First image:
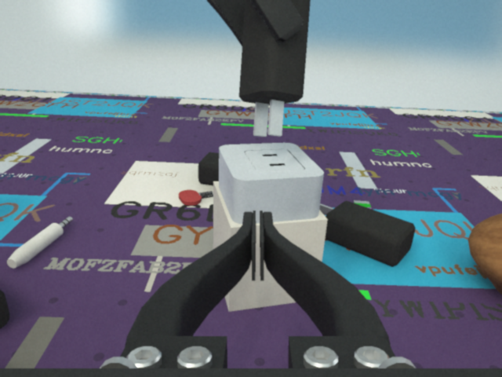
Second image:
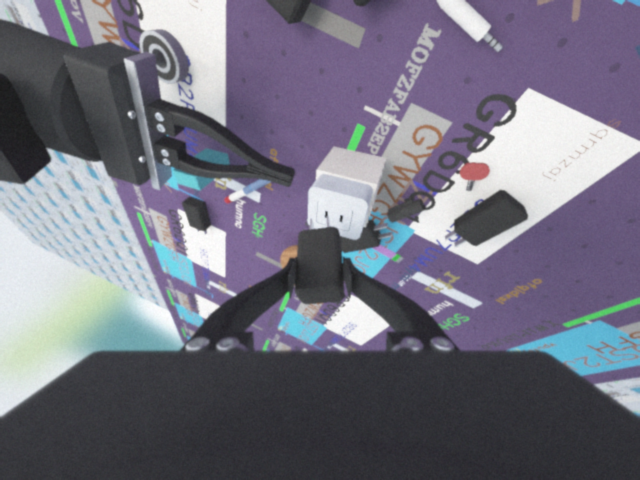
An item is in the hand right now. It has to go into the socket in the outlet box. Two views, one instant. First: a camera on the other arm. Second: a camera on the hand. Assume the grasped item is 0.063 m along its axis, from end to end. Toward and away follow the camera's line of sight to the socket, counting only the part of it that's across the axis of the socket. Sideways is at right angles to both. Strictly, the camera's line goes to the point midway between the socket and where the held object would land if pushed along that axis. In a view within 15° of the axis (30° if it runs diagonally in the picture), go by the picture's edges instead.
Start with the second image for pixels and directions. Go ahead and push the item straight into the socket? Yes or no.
No. Swing the item's rear end 21° left, pivoting on its leading end. Roll it 15° clockwise, as seen from its rear end. Shift the item 8.4 mm right and 3.8 mm farther from the camera. Then push it straight in.
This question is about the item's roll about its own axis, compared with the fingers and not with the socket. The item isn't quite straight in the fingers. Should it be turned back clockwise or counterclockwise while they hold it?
It should be turned back clockwise, 12 degrees.
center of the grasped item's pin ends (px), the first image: (267, 135)
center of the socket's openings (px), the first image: (273, 159)
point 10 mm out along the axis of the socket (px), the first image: (274, 139)
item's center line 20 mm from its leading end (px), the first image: (270, 90)
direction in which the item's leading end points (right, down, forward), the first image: [-0.07, 1.00, 0.05]
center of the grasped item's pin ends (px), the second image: (320, 219)
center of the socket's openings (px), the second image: (333, 216)
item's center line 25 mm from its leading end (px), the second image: (320, 246)
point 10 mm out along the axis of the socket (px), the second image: (329, 224)
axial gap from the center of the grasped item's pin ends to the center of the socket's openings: 14.3 mm
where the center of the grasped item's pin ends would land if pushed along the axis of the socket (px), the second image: (326, 208)
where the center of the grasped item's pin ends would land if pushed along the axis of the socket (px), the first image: (265, 165)
